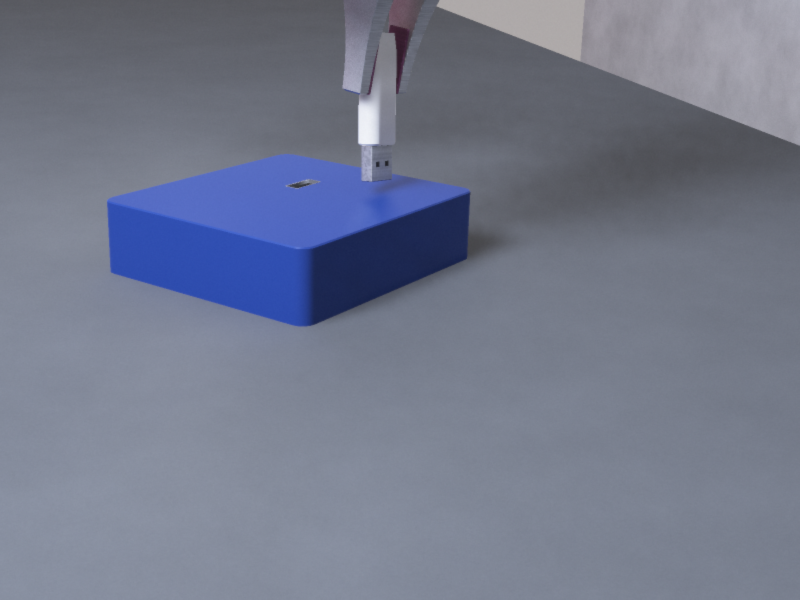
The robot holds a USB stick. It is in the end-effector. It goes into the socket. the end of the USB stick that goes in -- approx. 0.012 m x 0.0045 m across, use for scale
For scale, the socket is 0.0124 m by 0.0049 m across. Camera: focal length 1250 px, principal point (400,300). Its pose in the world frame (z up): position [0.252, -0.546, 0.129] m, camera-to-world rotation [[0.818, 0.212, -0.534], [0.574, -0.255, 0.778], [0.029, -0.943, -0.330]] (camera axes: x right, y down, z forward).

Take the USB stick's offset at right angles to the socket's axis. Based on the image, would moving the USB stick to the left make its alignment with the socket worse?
No
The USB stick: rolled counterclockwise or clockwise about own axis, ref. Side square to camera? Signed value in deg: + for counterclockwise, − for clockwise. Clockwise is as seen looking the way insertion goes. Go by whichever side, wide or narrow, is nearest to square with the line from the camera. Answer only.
-35
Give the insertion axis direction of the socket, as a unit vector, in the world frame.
[0.00, 0.00, -1.00]
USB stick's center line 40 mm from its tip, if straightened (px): (379,60)
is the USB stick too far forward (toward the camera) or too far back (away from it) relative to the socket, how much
too far forward, 8 mm
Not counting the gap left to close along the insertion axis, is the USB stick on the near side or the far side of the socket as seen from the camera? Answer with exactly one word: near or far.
near
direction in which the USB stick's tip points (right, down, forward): [-0.01, 0.98, 0.19]
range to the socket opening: 43.1 cm
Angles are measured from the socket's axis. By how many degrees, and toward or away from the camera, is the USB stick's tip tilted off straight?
8 degrees, toward the camera.
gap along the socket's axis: 4 mm
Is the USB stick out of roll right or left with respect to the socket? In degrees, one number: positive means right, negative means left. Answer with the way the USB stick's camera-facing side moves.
1
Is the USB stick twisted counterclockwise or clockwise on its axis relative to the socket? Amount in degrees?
counterclockwise, 1°
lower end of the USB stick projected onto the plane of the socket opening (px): (376,190)
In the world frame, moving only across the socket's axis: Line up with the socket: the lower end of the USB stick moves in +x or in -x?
-x
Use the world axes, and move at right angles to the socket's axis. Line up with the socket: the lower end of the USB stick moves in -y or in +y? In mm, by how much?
-y, 9 mm
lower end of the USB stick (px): (376,180)
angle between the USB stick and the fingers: 11°
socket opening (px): (303,183)
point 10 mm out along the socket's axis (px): (303,155)
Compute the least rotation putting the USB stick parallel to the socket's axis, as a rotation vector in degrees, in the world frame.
[6, 6, 0]
